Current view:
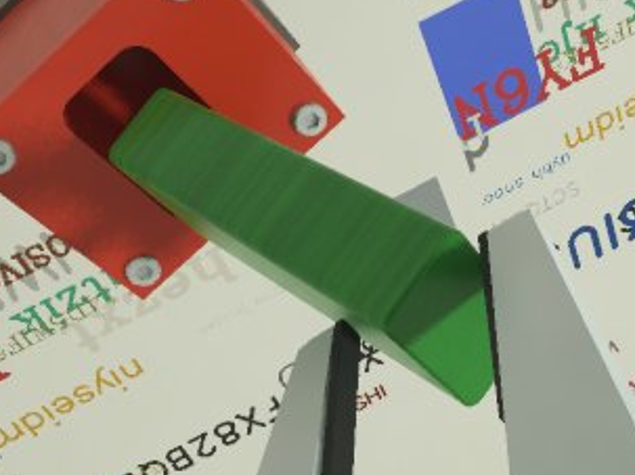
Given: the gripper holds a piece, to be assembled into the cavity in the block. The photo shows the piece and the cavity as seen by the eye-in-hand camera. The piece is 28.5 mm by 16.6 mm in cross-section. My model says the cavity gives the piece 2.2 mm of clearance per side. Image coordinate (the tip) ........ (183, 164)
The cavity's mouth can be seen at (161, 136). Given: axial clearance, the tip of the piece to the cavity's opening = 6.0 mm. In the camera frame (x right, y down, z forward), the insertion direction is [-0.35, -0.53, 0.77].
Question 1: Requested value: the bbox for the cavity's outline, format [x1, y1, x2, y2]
[52, 35, 260, 225]
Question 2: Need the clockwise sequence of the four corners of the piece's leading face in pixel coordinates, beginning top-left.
(160, 86), (251, 173), (204, 234), (106, 154)
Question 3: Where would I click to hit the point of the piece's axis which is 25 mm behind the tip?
(260, 208)
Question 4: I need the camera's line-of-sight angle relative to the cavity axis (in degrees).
24.0°
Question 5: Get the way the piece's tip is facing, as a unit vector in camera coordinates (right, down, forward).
[-0.67, -0.39, 0.63]
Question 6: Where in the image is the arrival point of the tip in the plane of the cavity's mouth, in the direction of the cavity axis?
(178, 151)
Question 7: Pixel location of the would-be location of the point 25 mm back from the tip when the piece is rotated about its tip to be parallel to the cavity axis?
(209, 227)
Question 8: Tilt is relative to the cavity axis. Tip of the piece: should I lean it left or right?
Right.
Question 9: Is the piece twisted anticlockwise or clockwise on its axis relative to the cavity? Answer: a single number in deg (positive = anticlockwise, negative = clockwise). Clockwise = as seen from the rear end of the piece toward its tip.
0.0
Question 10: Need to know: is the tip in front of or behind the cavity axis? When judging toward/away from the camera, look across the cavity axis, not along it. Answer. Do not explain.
Behind
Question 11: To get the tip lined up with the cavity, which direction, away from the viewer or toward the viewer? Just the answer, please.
Toward
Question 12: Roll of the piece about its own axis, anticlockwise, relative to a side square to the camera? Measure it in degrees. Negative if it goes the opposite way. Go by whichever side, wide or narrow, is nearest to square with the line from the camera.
-10.0
